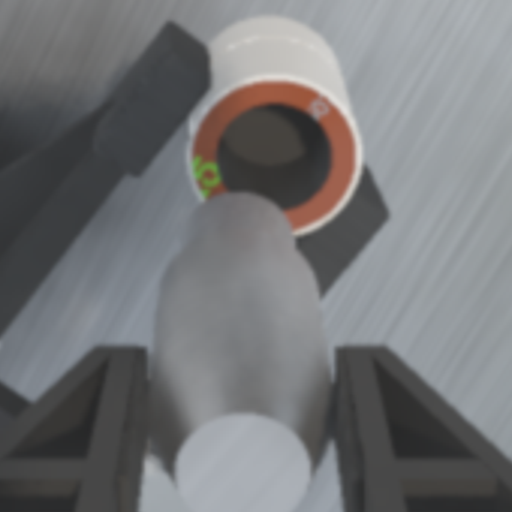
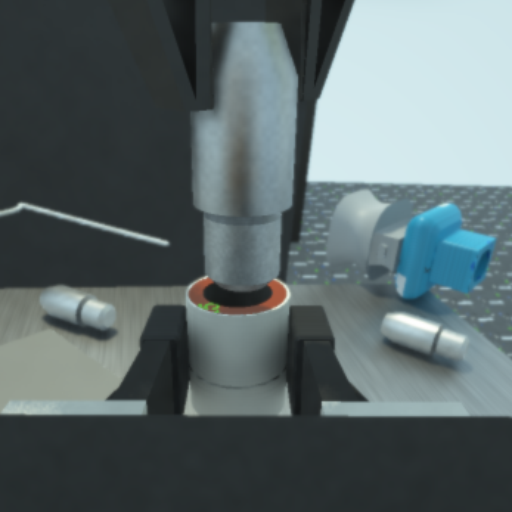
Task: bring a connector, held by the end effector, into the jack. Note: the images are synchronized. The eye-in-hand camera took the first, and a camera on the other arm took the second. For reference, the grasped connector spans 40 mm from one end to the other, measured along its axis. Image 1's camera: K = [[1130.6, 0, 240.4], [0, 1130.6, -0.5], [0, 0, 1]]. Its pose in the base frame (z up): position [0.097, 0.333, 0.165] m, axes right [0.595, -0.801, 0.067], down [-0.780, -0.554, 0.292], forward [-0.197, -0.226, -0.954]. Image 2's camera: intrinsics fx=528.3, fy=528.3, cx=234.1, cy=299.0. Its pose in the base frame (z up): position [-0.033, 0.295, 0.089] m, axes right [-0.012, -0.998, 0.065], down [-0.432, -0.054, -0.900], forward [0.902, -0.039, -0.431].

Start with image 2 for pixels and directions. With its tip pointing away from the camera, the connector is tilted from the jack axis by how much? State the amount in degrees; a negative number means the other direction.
0
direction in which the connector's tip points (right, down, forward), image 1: [-0.02, -0.25, 0.97]
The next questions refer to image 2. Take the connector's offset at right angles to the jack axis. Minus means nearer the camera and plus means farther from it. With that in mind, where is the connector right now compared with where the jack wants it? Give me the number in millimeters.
-8 mm
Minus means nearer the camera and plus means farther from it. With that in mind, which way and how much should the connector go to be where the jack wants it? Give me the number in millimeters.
+8 mm
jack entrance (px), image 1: [274, 158]
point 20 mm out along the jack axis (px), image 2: [237, 190]
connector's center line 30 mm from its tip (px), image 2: [243, 98]
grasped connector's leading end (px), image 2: [242, 281]
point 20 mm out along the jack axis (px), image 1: [281, 236]
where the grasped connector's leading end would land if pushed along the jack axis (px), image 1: [236, 214]
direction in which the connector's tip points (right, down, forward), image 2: [0.00, 0.90, 0.43]
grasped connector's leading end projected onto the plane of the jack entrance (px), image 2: [242, 311]
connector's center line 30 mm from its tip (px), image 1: [240, 396]
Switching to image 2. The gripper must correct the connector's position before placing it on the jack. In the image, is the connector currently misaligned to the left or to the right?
To the right
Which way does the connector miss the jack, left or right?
right
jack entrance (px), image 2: [237, 292]
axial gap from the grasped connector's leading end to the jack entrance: 6 mm
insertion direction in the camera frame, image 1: [-0.01, -0.25, 0.97]
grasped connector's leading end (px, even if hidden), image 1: [236, 237]
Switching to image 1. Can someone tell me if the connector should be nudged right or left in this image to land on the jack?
It should be nudged right.
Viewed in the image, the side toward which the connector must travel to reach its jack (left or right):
Right
